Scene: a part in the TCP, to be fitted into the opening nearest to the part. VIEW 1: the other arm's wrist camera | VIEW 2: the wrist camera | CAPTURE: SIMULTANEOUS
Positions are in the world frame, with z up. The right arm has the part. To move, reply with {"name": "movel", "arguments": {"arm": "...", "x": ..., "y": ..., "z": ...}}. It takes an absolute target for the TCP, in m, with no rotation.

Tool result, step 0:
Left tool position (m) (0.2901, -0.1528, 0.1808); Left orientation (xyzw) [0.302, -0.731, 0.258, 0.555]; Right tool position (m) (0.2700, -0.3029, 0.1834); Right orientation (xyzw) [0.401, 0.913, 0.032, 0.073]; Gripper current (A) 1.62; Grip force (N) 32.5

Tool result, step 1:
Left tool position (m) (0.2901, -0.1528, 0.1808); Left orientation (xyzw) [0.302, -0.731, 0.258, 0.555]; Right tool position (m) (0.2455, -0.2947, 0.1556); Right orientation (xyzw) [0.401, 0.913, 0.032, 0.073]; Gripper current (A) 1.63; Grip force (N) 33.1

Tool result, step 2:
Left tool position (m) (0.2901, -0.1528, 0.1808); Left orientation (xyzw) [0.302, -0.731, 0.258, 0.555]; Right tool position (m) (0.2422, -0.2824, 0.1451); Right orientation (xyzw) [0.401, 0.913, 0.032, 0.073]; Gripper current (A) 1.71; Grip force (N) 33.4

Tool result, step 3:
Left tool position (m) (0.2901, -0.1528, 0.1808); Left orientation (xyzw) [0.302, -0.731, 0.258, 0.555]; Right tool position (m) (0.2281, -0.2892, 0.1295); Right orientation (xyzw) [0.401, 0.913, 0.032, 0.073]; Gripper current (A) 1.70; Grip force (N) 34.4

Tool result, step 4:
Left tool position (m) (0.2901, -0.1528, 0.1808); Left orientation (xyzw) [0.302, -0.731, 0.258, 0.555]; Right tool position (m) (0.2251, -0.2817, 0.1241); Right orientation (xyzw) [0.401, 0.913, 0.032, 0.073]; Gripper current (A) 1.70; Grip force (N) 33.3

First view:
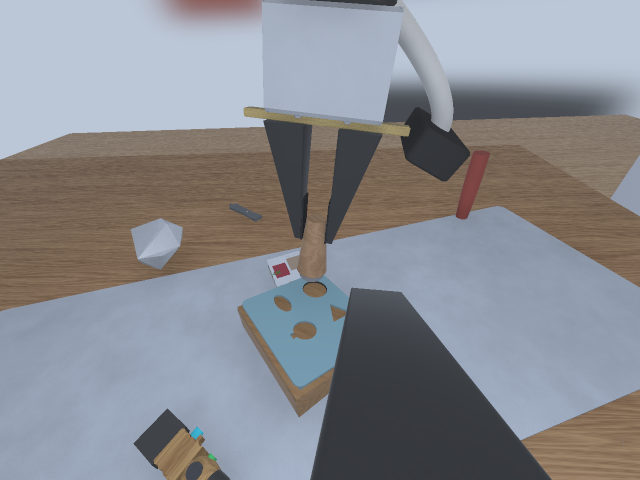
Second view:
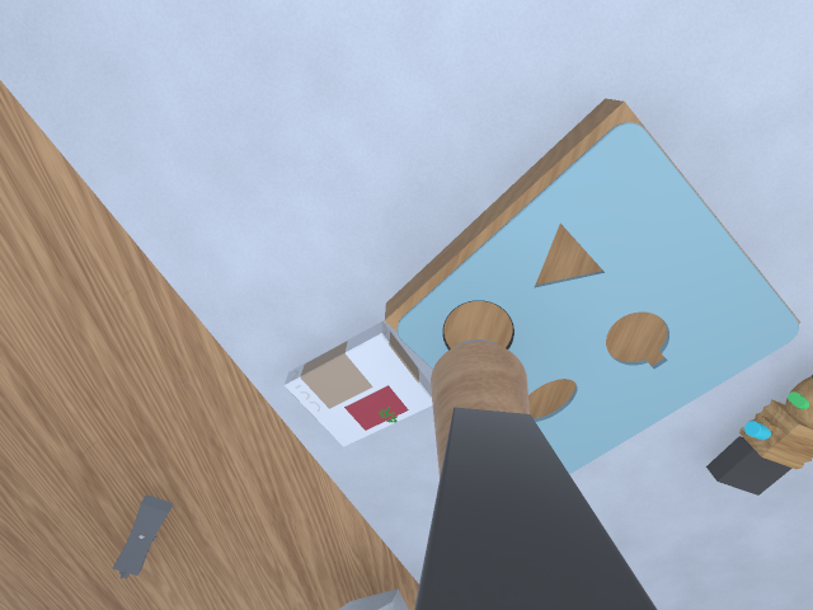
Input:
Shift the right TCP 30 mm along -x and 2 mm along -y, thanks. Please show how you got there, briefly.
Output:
Now at (0.2251, -0.2817, 0.1241)
Move by (-0.0300, -0.0020, 0.0000)
x: 0.2251 - 0.0300 = 0.1951
y: -0.2817 - 0.0020 = -0.2837
z: 0.1241 + 0.0000 = 0.1241
=> {"name": "movel", "arguments": {"arm": "right", "x": 0.1951, "y": -0.2837, "z": 0.1241}}

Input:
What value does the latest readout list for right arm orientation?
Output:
[0.401, 0.913, 0.032, 0.073]
